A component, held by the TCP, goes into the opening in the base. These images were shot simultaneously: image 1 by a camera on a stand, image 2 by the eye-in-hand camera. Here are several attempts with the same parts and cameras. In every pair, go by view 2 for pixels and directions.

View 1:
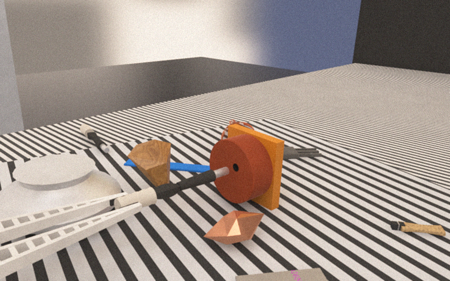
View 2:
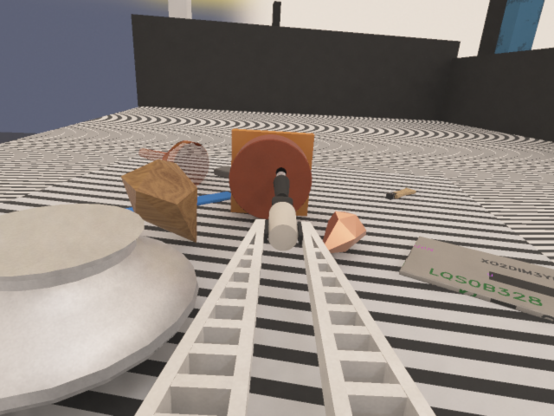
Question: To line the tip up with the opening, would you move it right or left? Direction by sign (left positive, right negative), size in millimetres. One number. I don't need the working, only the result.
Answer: 0
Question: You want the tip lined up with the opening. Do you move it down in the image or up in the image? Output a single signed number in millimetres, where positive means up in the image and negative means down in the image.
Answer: 0
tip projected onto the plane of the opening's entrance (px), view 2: [281, 172]

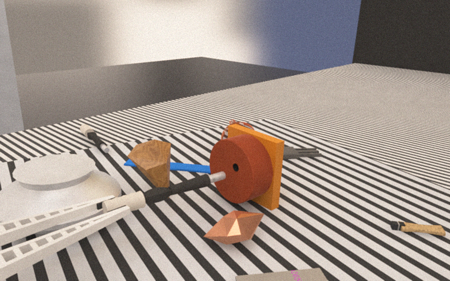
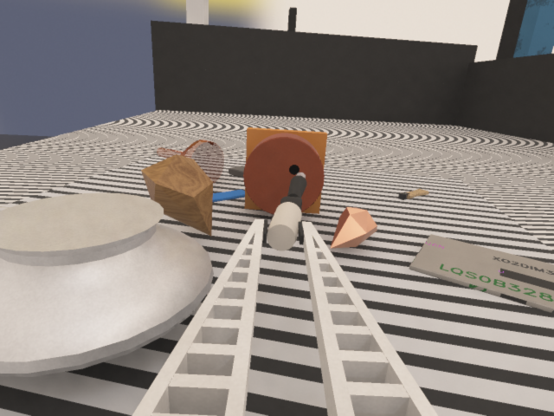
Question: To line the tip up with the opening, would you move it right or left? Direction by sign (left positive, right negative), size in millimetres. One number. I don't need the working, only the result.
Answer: 4
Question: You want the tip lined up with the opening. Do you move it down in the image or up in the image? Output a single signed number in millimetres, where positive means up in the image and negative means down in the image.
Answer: 1
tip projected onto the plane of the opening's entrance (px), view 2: [300, 171]

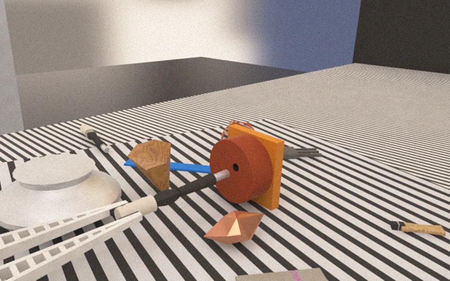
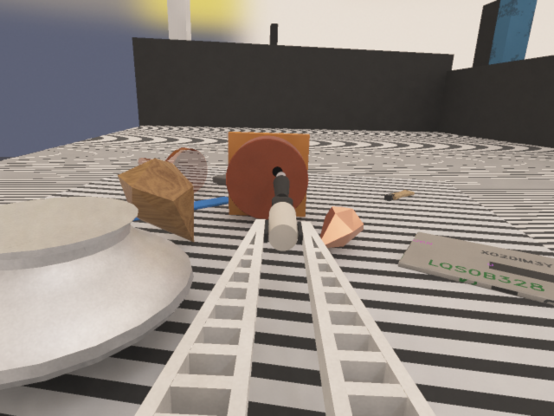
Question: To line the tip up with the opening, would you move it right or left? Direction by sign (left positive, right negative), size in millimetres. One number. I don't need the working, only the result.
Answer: 3
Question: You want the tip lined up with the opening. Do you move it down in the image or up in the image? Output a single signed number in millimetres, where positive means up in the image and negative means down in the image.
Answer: 1
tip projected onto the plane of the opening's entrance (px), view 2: [281, 173]

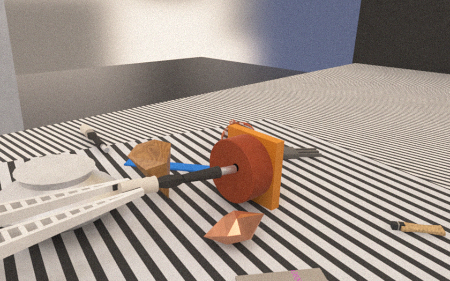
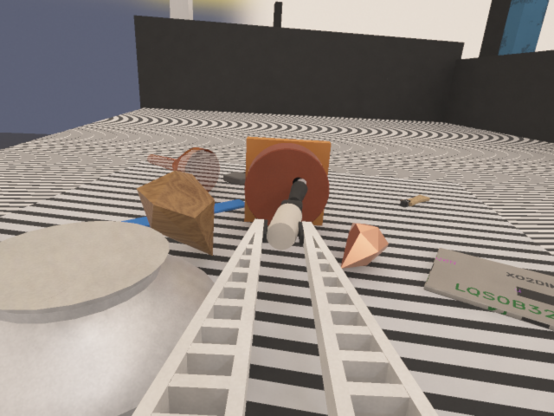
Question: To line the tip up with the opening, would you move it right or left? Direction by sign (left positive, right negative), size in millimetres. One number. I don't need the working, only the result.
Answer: 2
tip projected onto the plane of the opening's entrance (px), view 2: [301, 182]

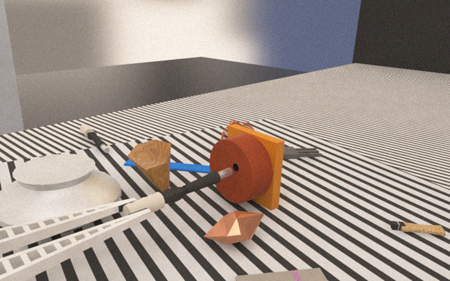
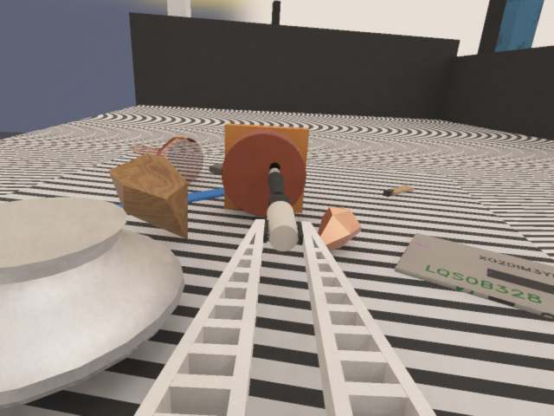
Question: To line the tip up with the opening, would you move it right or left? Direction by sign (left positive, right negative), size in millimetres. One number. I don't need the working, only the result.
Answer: 0
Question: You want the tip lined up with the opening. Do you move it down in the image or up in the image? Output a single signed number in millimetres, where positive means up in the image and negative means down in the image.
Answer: 2
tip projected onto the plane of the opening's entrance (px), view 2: [274, 170]

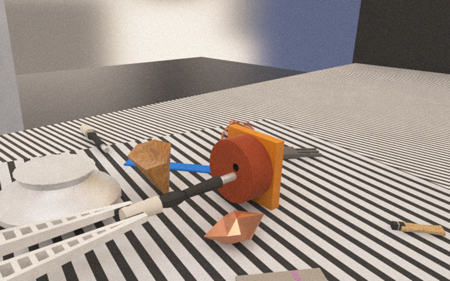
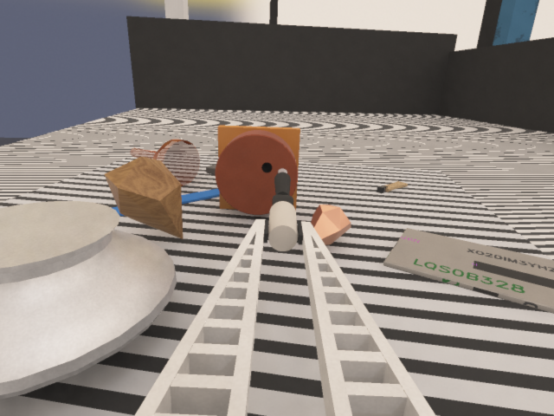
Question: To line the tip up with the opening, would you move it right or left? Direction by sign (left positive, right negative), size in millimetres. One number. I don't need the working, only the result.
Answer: 11
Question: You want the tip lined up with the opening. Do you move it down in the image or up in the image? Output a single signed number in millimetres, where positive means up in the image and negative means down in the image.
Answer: 1
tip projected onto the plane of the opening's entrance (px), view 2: [282, 169]
